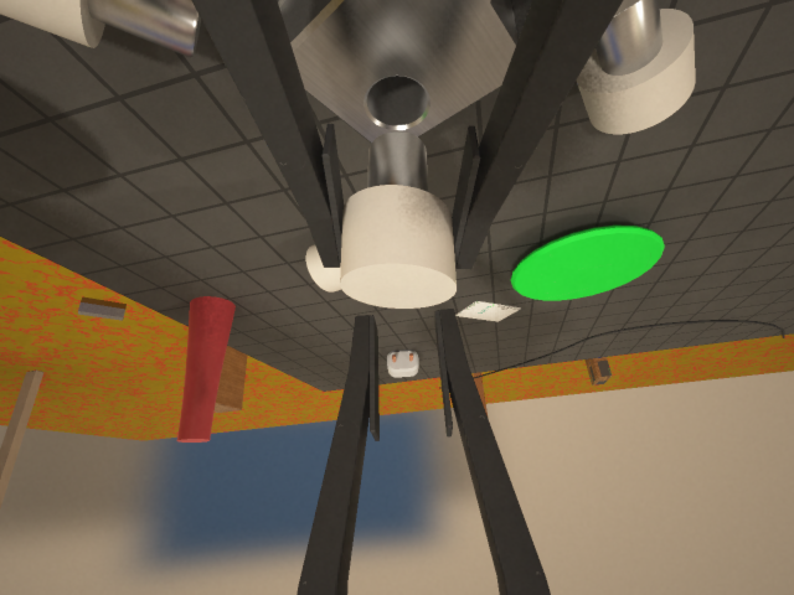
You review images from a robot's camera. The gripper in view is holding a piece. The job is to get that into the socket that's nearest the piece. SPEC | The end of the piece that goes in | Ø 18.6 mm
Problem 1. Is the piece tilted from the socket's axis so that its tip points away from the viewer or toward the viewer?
Toward

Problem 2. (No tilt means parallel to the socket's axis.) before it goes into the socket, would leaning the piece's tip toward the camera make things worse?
yes

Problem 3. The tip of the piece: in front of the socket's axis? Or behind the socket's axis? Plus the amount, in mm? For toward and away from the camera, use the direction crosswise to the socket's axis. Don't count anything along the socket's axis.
Behind, 3.1 mm
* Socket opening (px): [397, 104]
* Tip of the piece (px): [397, 151]
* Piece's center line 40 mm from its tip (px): [399, 264]
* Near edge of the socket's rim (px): [397, 78]
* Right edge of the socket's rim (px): [427, 104]
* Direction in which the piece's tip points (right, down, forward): [-0.01, -0.93, 0.36]

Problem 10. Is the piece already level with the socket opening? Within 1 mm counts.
No
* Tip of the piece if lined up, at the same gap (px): [397, 144]
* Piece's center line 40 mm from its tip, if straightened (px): [397, 262]
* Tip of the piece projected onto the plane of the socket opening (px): [397, 112]
